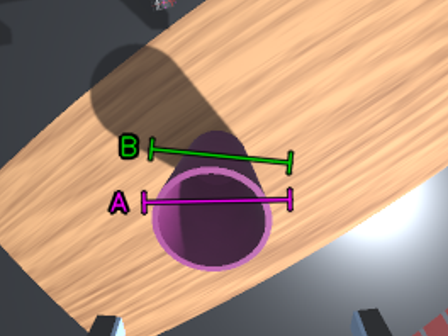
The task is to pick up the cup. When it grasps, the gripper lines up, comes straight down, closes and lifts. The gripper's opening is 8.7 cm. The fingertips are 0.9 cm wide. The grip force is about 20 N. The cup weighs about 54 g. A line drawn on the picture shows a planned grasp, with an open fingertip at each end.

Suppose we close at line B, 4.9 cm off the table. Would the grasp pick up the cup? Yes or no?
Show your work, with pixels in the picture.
Open fingertips: (151, 149) and (289, 162)
Way in: clear.
The fingers overlap it by 4.7 cm from their tips.
They meet a corner or a slope.
That's too steep for friction to hold.
Answer: No
